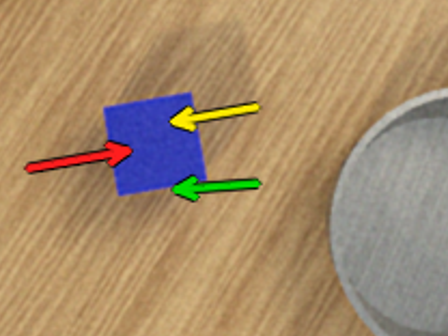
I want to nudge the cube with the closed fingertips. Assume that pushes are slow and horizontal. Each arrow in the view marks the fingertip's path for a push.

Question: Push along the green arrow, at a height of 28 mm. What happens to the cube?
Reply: It slides, and turns clockwise by about 35° (seen from above).
